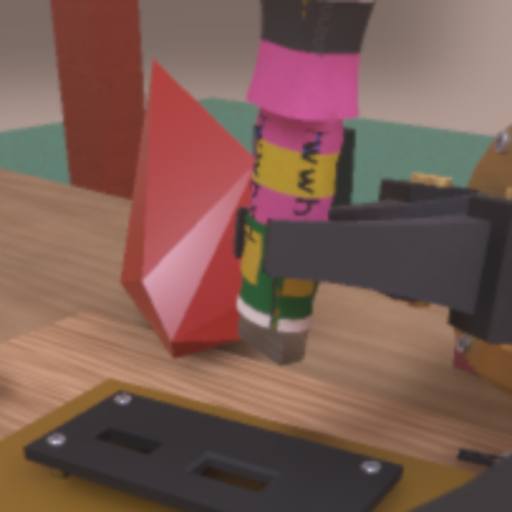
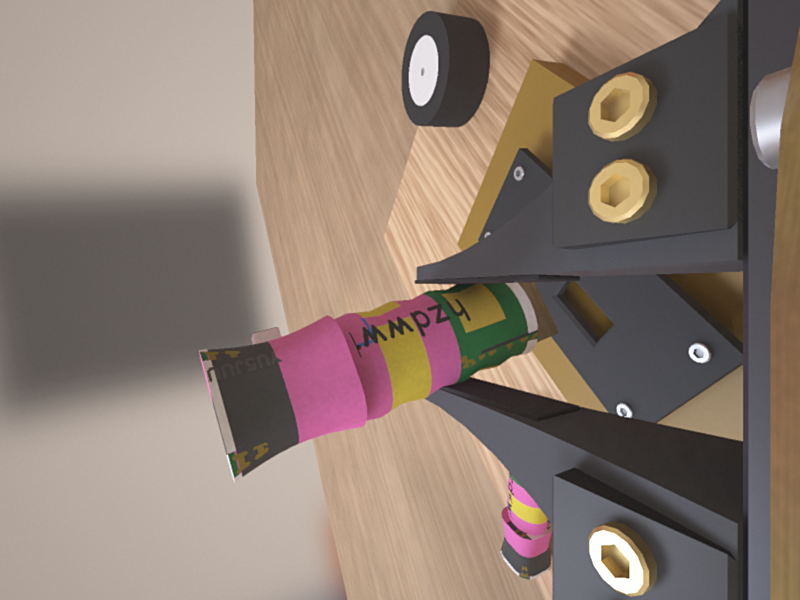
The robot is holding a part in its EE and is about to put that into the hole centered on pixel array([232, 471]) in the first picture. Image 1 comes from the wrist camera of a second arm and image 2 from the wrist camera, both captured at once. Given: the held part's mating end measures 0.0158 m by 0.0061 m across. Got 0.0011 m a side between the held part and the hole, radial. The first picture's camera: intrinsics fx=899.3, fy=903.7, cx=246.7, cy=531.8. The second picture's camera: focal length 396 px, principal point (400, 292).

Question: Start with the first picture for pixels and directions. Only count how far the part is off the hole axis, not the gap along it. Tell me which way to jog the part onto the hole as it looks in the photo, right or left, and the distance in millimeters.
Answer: Left, 8.3 millimeters
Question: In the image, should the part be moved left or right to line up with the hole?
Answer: Left
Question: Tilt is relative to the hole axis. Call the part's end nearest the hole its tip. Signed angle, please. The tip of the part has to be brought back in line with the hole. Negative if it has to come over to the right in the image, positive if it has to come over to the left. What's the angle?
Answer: -6.5°
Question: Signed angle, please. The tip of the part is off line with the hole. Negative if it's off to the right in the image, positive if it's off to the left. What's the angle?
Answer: 6.5°
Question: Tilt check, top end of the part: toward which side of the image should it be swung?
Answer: Left
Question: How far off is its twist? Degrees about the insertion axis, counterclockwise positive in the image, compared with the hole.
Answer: -23.6
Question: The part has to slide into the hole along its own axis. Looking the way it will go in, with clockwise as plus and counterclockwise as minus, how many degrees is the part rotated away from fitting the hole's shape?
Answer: +23.6°
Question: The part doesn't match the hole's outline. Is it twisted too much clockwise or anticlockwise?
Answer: clockwise
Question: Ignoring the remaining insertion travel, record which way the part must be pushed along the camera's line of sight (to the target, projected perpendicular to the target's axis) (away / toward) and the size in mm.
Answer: Toward, 8.1 mm
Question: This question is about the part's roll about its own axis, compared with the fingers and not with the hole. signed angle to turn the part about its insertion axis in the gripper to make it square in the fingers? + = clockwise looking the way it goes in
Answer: +20.8°
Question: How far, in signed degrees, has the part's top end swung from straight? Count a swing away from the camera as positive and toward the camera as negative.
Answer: -4.0°
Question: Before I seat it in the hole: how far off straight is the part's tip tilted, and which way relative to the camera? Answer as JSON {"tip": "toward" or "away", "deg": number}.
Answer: {"tip": "away", "deg": 4.0}
